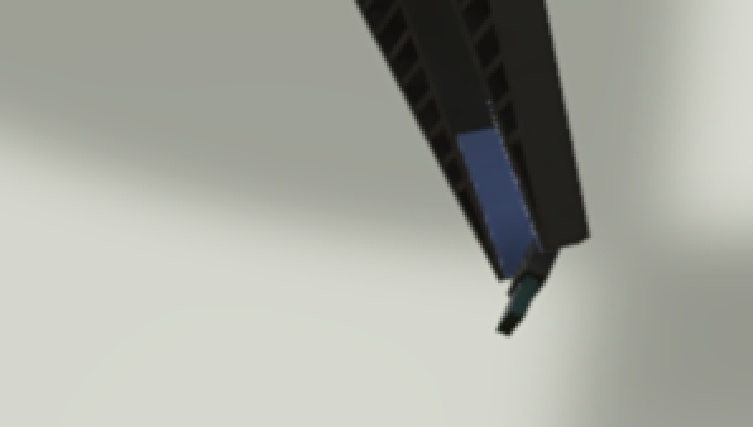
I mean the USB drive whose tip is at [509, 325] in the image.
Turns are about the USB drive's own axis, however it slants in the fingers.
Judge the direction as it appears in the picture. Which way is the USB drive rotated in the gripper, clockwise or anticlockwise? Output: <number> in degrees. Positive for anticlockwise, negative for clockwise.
13.7
